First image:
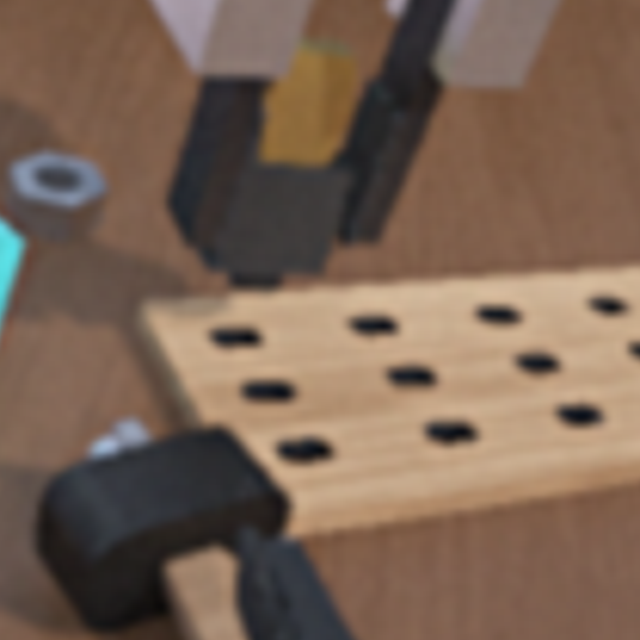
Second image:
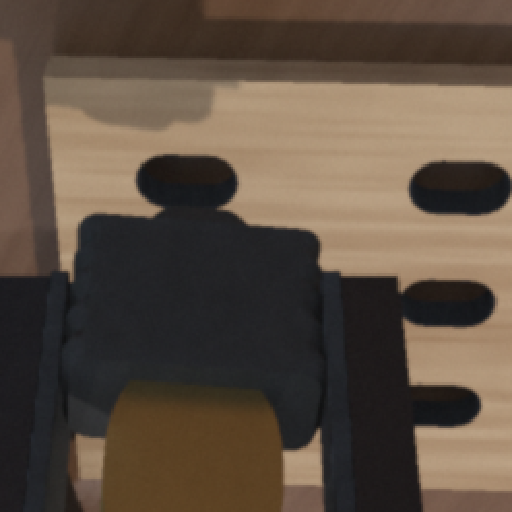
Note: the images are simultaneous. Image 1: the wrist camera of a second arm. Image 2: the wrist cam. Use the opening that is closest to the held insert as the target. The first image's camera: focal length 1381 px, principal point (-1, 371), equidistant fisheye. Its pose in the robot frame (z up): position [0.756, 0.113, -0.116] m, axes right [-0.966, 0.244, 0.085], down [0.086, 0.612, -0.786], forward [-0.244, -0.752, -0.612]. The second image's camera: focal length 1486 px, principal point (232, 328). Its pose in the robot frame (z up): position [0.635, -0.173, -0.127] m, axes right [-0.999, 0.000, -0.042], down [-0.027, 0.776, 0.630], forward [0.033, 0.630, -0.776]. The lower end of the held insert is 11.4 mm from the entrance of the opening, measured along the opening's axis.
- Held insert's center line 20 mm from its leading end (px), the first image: (278, 193)
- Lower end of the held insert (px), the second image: (198, 230)

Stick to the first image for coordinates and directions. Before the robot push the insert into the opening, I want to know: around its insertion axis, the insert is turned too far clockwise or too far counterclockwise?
Too far clockwise

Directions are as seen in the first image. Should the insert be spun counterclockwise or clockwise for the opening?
Counterclockwise

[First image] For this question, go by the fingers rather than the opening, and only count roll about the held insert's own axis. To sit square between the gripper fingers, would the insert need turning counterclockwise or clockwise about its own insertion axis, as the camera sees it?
Counterclockwise

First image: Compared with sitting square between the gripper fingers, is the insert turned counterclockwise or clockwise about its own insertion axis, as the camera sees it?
Clockwise
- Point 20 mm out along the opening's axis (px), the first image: (255, 250)
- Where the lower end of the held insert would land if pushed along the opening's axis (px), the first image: (242, 332)
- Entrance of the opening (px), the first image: (236, 337)

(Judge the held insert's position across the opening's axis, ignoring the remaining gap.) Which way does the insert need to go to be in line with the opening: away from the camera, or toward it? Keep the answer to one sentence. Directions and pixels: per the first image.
It needs to go toward the camera.

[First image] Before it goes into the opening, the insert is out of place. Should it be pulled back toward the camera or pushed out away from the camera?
Pulled back
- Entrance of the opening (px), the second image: (187, 182)
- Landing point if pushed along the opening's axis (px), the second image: (204, 172)

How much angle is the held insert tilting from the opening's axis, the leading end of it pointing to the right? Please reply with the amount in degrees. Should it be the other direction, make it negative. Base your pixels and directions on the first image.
-2

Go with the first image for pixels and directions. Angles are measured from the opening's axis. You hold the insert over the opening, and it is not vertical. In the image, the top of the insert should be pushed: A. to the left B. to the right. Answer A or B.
A
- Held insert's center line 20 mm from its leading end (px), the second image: (195, 350)
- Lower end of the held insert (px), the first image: (253, 284)
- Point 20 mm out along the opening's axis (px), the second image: (174, 287)

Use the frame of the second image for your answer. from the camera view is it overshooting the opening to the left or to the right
to the right
